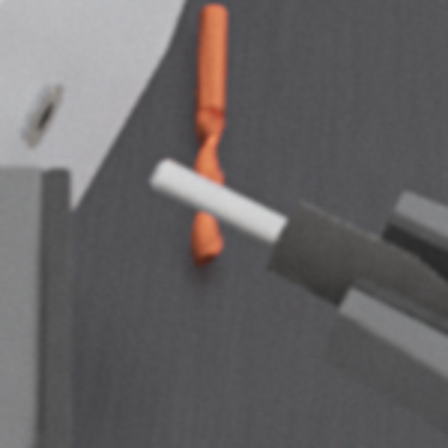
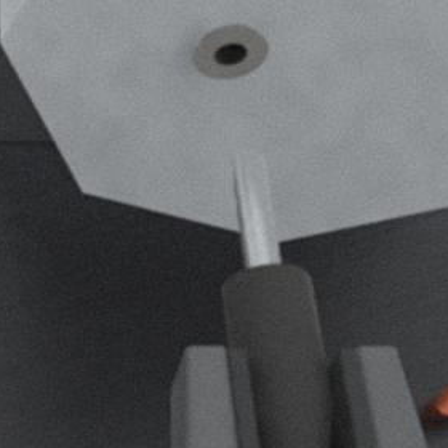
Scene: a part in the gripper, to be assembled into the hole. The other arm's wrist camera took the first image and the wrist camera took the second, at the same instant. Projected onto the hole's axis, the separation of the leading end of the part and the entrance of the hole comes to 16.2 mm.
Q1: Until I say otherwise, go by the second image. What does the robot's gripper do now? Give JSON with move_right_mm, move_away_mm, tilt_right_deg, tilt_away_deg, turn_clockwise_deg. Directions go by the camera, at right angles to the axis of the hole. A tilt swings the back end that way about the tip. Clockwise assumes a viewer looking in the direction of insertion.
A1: {"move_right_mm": 0.0, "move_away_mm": 0.0, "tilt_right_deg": 0, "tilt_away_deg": 0, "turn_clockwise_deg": 0}
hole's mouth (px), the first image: [45, 116]
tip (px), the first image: [156, 172]
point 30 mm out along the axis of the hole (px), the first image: [254, 220]
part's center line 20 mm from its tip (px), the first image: [298, 243]
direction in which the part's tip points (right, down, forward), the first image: [-0.87, -0.43, 0.23]
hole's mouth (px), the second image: [230, 54]
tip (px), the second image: [246, 157]
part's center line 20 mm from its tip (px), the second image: [268, 301]
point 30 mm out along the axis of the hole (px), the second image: [261, 254]
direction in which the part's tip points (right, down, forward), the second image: [0.00, -0.86, 0.51]
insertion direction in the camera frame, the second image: [0.00, -0.86, 0.51]
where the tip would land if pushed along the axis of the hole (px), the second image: [230, 54]
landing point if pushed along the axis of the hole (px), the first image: [45, 117]

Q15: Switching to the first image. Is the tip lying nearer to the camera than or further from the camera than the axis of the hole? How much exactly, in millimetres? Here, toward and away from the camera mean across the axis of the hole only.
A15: 0.0 mm
